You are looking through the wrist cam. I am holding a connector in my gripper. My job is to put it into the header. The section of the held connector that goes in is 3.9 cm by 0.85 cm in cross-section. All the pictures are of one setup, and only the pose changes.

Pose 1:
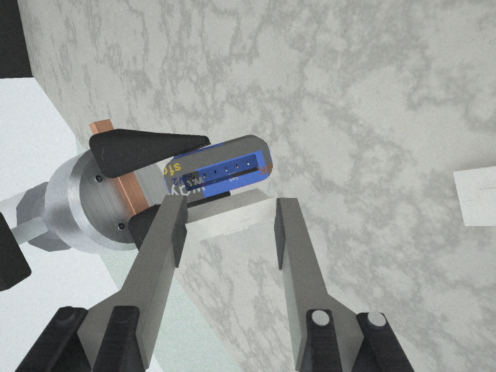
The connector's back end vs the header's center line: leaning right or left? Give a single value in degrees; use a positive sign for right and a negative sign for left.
7
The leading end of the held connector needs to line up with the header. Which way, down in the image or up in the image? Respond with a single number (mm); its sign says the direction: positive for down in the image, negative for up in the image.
-17.0
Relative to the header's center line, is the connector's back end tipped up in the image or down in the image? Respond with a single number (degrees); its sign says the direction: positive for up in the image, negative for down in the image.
3
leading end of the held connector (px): (224, 205)
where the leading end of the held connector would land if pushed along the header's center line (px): (224, 204)
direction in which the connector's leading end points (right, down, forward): [-0.22, -0.16, 0.96]

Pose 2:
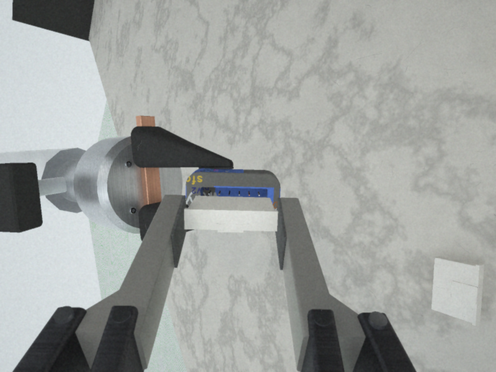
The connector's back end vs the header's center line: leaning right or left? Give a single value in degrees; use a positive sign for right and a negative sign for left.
0
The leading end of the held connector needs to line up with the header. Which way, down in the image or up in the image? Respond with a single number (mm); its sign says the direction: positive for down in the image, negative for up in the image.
0.0
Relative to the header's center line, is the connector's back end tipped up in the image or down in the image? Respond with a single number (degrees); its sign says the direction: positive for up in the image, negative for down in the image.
0
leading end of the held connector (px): (232, 204)
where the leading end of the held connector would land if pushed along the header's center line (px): (234, 195)
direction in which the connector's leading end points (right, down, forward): [-0.02, -0.19, 0.98]

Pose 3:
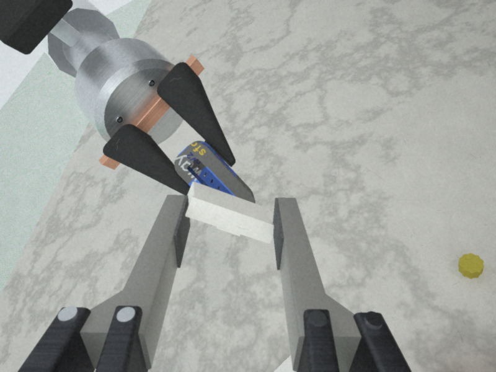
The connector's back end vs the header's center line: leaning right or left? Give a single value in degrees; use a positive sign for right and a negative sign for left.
7
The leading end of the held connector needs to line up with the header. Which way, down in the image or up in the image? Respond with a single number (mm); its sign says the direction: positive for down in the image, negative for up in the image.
-1.5
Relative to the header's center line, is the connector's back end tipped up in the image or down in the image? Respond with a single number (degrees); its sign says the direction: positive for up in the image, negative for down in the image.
-4
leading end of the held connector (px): (225, 201)
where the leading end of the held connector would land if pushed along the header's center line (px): (226, 189)
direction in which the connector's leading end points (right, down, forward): [-0.18, -0.27, 0.95]

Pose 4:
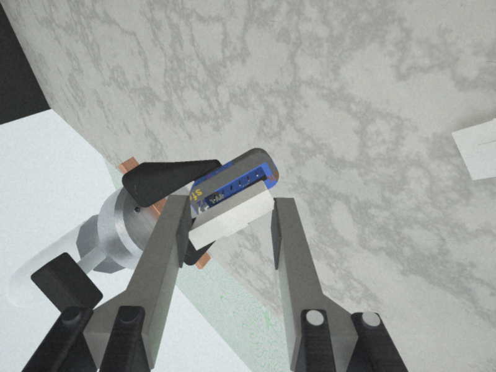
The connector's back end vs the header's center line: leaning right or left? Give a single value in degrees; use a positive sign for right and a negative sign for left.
-2
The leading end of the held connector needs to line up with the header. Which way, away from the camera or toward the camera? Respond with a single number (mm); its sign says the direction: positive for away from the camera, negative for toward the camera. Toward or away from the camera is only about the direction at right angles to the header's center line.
-1.0
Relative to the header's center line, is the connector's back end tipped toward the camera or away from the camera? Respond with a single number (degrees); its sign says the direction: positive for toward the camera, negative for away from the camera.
5
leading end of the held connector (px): (233, 204)
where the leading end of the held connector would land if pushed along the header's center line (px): (232, 190)
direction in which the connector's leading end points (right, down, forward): [-0.02, -0.19, 0.98]

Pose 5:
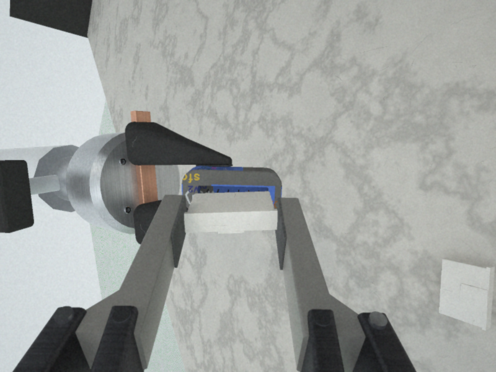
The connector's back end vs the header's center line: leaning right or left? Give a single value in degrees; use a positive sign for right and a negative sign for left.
1
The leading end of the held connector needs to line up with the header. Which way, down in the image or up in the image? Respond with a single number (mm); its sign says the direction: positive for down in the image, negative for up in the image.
-0.2
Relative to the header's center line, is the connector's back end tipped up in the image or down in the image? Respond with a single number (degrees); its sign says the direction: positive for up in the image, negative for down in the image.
-6
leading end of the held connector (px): (232, 199)
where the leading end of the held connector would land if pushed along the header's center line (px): (233, 194)
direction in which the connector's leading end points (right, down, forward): [-0.03, -0.30, 0.95]
